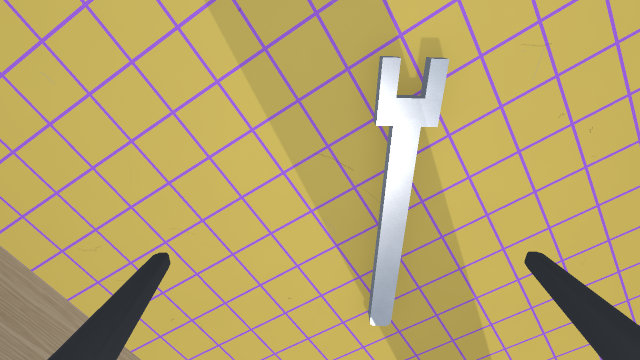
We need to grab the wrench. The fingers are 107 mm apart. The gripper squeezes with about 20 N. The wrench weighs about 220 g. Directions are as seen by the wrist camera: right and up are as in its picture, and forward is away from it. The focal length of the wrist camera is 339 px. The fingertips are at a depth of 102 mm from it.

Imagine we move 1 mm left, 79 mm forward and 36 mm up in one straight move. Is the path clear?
Yes

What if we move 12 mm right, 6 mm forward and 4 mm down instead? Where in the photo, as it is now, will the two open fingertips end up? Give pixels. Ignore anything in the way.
(217, 267) and (552, 266)

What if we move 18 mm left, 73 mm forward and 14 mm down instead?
(196, 253) and (404, 252)

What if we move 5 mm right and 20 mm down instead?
(186, 327) and (542, 325)
